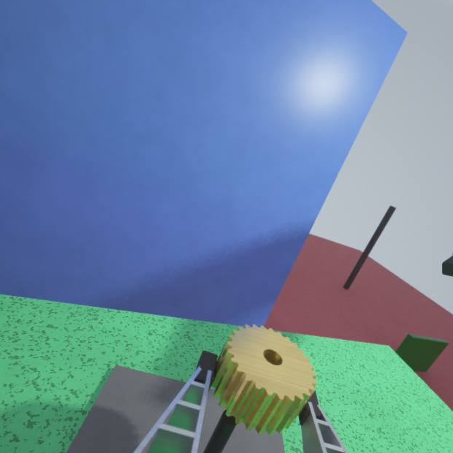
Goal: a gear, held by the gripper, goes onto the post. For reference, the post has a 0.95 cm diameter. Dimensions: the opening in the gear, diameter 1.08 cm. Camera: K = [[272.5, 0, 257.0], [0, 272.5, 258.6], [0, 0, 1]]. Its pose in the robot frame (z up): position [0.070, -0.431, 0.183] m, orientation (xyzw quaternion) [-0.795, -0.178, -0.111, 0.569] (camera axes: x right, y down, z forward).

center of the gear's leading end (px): (254, 388)
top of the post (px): (230, 417)
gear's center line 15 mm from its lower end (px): (266, 368)
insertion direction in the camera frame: [-0.38, 0.87, 0.33]
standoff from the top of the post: 19.5 mm
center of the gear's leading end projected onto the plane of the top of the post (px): (241, 413)
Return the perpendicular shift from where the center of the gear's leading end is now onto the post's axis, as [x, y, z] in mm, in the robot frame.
[-5.5, -5.1, 0.0]
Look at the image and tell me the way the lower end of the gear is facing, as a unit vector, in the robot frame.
[-0.03, 0.00, -1.00]
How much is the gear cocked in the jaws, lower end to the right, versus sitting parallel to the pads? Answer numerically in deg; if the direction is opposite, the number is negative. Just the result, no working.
-2
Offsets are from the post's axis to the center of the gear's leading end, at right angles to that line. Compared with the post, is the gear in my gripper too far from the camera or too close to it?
It's too far from the camera.
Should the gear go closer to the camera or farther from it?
Closer
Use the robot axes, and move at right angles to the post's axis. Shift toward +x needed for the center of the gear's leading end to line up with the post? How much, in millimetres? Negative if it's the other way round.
-5.5
